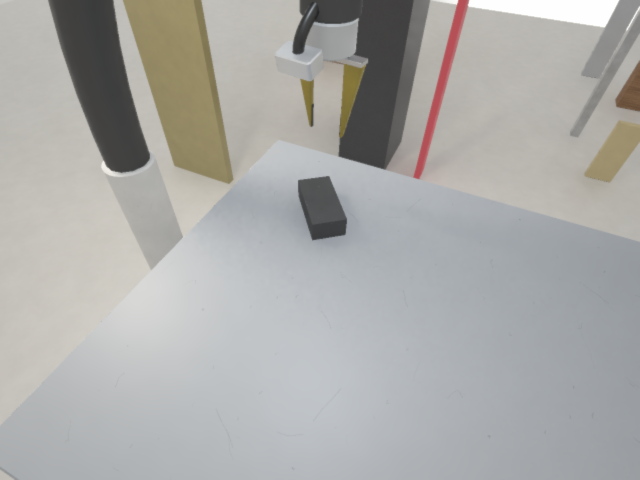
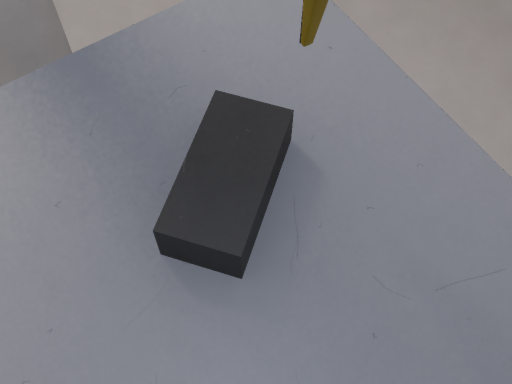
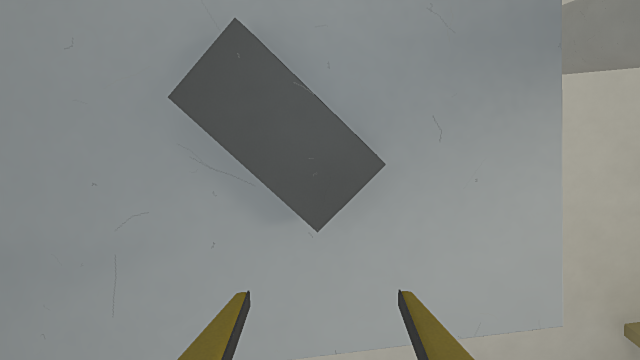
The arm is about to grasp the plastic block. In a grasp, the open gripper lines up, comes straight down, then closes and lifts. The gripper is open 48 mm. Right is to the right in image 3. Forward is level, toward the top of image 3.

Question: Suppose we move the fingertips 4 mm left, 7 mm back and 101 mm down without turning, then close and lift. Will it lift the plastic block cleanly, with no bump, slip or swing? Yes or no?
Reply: No

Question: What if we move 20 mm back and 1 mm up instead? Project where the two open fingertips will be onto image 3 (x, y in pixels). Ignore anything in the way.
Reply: [252, 353] and [395, 352]
